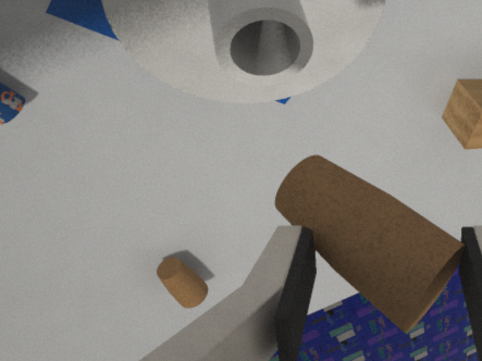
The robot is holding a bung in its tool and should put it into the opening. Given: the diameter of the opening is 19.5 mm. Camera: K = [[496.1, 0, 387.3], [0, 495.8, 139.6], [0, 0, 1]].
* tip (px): (300, 183)
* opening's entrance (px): (265, 49)
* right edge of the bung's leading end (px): (324, 161)
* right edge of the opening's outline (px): (299, 42)
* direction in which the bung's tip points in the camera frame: [-0.77, -0.52, 0.37]
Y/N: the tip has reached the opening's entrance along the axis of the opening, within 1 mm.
no
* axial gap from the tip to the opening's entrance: 48.4 mm
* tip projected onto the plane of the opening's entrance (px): (266, 49)
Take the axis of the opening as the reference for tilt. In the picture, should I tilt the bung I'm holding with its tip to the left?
No
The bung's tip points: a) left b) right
a
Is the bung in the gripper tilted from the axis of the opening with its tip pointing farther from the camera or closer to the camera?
closer
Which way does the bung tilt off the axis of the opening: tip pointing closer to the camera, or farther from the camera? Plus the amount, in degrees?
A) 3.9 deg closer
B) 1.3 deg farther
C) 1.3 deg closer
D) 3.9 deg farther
A
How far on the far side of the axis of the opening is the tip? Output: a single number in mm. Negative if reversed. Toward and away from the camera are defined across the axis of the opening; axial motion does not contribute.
0.0
